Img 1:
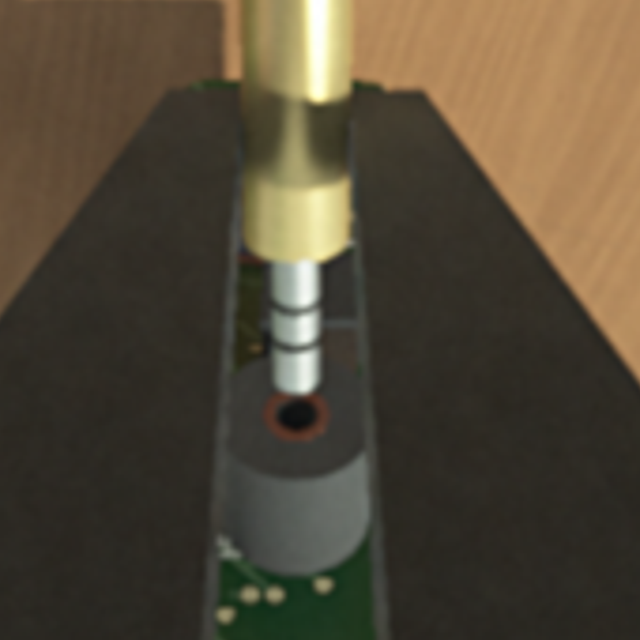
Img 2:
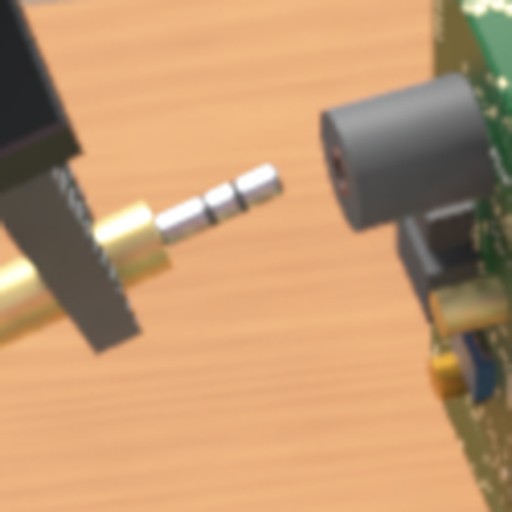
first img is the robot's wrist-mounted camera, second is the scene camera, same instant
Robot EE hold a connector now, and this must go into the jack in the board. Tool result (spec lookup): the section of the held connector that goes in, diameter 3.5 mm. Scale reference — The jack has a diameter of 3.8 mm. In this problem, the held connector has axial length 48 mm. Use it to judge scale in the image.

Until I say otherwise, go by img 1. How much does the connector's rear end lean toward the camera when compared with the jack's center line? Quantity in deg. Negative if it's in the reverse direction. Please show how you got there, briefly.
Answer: If it were straight, the connector would be seen about 38° from end-on
It's seen about 53° from end-on
Its rear end leans 53 - 38 = 15° away from the camera, so its leading end points toward the camera
So: -15
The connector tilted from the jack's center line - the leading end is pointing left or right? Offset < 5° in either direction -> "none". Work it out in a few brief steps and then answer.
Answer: Leading end at [295, 384]
30 mm back along its center line: [295, 39]
If it were straight, that would be at [301, 101]
The difference has a component of 7.4 px left
At about 14.71 px/mm, that's 7.4 / 14.71 = 0.5 mm
Its rear end leans asin(0.5 / 30) = 1° that way, so its leading end points right
So: none
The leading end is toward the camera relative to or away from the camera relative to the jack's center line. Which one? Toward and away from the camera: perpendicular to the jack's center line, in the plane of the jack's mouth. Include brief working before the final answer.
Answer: Img 1: leading end at [295, 384], jack at [296, 414]
Img 2: leading end at [279, 178], jack at [339, 171]
Let g be the gap along the axis, d the offset away from img 1's camera, and s the offset to the right in img 1
s ≈ -0.1 mm
In img 1 it looks 2.4 mm out along the axis: 0.6 g + 0.8 d = 2.4
In img 2 it looks 6.3 mm out along the axis: 0.98 g + 0.16 d + 0.11 s = 6.3
Solving: g = 6.8 mm, d = -2.1 mm
So: Toward
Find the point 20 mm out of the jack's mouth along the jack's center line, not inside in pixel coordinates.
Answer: [300, 253]
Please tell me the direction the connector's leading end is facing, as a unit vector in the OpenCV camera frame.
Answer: [0.00, 0.91, 0.41]
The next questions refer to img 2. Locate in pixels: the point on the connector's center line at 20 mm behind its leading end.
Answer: [107, 258]
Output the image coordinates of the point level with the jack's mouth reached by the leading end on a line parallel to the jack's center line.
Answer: [340, 161]
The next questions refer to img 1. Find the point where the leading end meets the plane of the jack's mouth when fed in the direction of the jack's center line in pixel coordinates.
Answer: [294, 433]
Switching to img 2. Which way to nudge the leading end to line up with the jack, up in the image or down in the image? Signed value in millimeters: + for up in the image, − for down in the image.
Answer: -1.1
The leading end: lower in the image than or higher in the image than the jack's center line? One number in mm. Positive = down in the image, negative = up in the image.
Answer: -1.1
